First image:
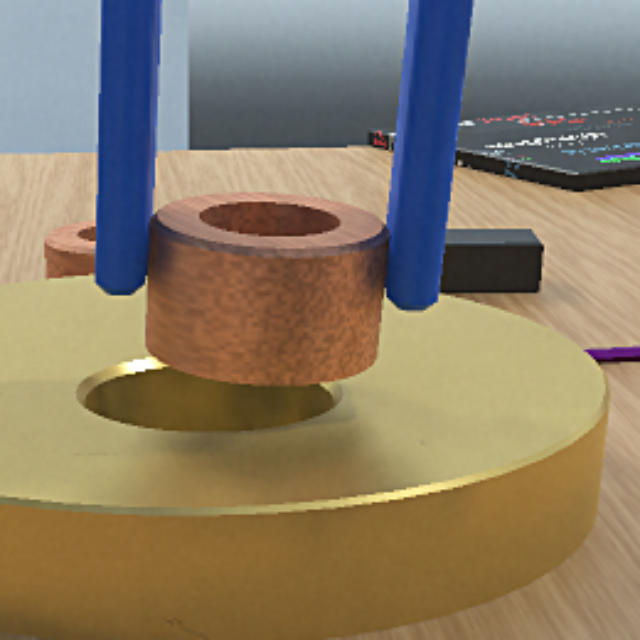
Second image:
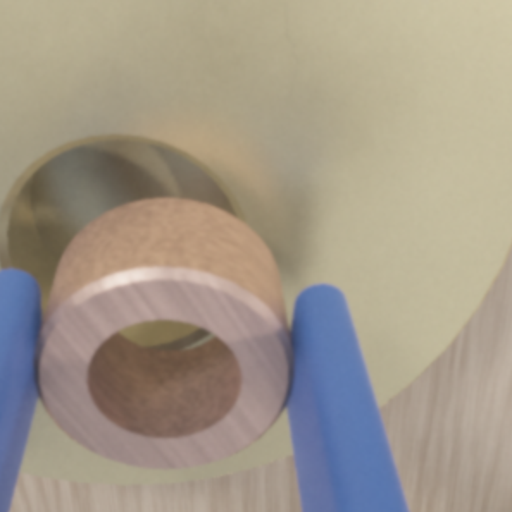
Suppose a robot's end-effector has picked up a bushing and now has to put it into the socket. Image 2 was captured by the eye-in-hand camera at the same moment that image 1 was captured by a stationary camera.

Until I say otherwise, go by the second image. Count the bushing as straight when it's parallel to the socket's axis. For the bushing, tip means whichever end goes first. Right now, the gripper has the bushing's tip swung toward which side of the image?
Left
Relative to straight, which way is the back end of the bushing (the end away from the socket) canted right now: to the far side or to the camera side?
Far side
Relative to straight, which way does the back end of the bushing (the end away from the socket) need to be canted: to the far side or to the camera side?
Camera side
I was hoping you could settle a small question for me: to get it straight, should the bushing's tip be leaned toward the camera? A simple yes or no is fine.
No
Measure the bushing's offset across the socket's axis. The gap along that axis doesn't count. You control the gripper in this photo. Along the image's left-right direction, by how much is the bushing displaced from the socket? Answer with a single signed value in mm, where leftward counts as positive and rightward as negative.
-8 mm
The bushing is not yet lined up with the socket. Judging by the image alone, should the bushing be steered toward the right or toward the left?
Toward the left
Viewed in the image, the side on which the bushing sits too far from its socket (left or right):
Right
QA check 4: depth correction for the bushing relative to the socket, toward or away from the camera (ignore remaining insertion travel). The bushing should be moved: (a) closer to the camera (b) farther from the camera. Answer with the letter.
a
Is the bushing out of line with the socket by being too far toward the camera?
No
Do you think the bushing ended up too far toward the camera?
No
